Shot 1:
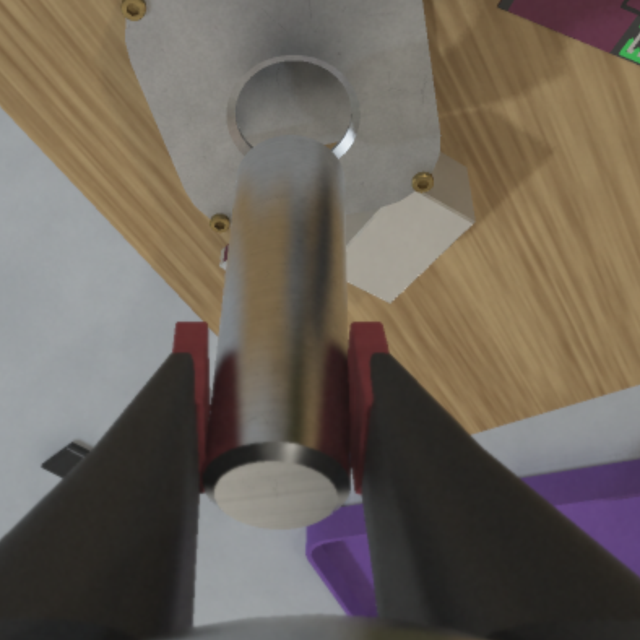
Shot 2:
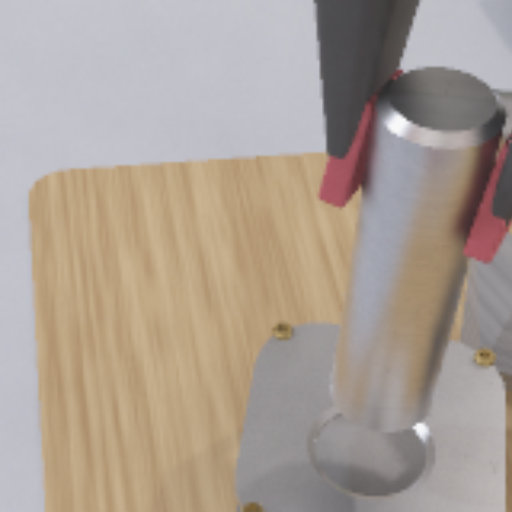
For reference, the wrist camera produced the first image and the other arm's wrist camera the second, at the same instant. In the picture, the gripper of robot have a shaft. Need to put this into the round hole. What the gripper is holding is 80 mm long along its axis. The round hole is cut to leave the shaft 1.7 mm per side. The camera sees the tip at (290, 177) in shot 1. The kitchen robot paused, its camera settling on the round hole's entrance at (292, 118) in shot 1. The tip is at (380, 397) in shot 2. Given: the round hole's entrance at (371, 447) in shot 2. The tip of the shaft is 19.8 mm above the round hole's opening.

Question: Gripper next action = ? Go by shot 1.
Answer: It's lined up and straight, so push it straight in.
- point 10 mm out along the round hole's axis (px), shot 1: (291, 144)
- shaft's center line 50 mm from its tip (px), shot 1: (282, 350)
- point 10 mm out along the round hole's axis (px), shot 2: (376, 421)
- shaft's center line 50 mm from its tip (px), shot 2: (415, 230)
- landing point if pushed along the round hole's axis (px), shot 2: (369, 451)
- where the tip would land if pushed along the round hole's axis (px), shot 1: (293, 123)
